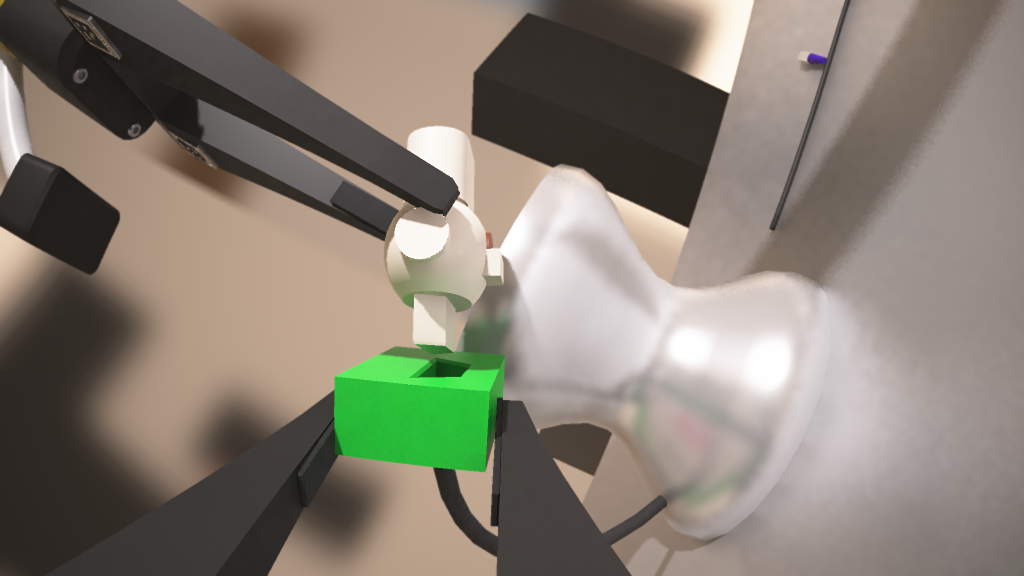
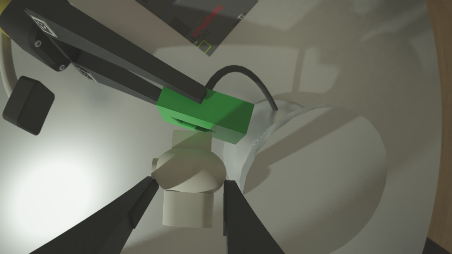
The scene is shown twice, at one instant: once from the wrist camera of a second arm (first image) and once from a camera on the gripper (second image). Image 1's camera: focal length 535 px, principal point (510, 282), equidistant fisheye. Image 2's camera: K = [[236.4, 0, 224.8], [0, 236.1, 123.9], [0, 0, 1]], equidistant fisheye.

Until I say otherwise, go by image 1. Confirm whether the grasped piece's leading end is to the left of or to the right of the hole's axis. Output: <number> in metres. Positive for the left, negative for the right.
0.0020

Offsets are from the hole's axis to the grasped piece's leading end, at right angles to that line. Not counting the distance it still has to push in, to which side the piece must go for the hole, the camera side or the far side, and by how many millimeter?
To the camera side, 1.1 mm.

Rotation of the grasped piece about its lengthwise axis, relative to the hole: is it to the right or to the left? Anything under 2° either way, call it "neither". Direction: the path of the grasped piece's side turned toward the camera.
neither

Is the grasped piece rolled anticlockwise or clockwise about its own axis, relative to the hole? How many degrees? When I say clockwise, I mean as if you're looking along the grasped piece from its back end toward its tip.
0°

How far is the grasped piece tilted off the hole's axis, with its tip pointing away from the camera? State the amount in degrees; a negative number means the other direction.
-16

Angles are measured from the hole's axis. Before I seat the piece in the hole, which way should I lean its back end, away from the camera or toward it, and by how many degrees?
Toward the camera, by 16 degrees.
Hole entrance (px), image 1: (445, 368)
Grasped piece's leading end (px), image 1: (436, 349)
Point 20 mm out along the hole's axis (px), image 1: (449, 277)
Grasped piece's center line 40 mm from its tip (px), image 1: (441, 183)
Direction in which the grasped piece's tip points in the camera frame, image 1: [0.01, 0.97, -0.25]
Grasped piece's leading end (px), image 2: (192, 132)
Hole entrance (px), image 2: (193, 126)
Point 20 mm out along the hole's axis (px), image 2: (181, 161)
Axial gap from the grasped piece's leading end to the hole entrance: 0.0039 m
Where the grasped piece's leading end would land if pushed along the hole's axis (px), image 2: (194, 125)
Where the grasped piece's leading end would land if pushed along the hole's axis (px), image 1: (436, 367)

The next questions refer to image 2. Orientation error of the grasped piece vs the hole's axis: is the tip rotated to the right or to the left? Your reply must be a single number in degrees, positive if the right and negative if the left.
-14

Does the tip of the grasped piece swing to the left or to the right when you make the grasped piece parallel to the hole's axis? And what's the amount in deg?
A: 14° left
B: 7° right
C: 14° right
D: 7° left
C
